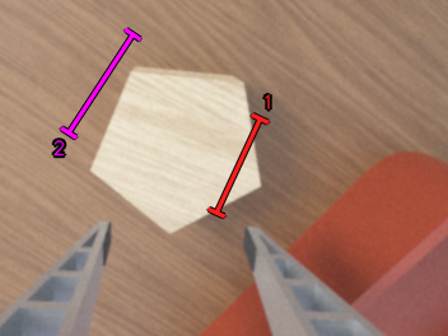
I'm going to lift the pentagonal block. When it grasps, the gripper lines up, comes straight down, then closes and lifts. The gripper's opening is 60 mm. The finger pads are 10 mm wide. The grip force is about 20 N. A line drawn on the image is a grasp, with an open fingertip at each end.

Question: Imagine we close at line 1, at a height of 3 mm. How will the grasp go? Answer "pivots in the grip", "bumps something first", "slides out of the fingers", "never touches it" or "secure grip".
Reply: slides out of the fingers
